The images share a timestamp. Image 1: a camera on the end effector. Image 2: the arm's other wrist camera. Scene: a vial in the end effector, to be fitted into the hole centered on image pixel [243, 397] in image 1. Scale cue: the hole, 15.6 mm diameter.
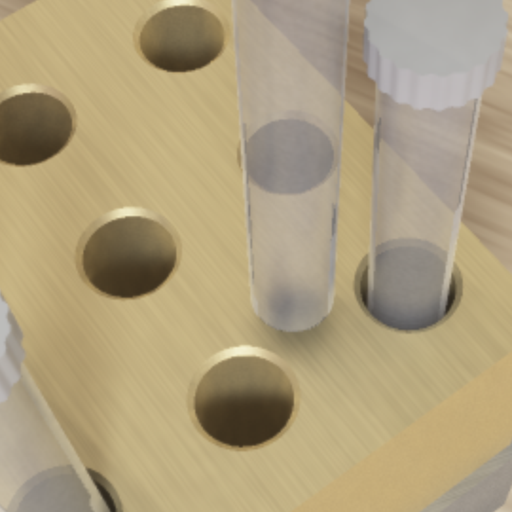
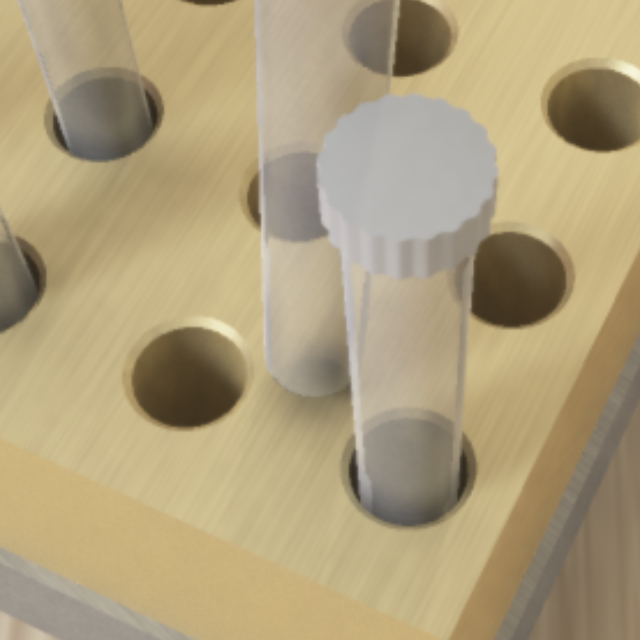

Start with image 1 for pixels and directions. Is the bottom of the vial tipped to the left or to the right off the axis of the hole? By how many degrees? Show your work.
Bottom at (292, 299)
50 mm back along its center line: (291, 75)
If it were straight, that would be at (275, 99)
The difference has a component of 18.8 px to the right
At about 8.38 px/mm, that's 18.8 / 8.38 = 2.2 mm
Its tail end leans asin(2.2 / 50) = 3° that way, so its bottom points to the left
Answer: 3 degrees left

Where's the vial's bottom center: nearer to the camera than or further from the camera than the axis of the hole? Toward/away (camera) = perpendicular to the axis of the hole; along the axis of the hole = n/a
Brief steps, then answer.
Image 1: bottom at (292, 299), hole at (243, 397)
Image 2: bottom at (314, 356), hole at (188, 372)
Let g be the gap along the axis, d the offset away from image 1's camera, and s the offset to the right in image 1
s ≈ 9.5 mm
In image 1 it looks 13.7 mm out along the axis: 0.41 g + 0.91 d - 0.06 s = 13.7
In image 2 it looks 16.4 mm across the axis (right is positive): 0.95 d + 0.3 s = 16.4
Solving: g = 3.1 mm, d = 14.3 mm
Answer: further

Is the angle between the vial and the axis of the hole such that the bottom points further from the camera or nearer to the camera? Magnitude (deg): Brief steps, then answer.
Bottom at (292, 299)
50 mm back along its center line: (291, 75)
If it were straight, that would be at (275, 99)
The difference has a component of 22.4 px further from the camera
At about 6.75 px/mm, that's 22.4 / 6.75 = 3.3 mm
Its tail end leans asin(3.3 / 50) = 4° that way, so its bottom points nearer to the camera
Answer: 4 degrees nearer
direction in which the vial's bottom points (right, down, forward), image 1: [-0.02, 0.49, 0.87]
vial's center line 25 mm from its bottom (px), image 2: (318, 246)
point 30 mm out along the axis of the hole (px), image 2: (151, 242)
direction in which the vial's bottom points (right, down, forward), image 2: [-0.06, 0.43, 0.90]
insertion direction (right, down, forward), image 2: [0.02, 0.43, 0.90]
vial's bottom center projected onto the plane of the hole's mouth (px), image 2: (315, 369)
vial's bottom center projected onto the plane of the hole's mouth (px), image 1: (293, 309)
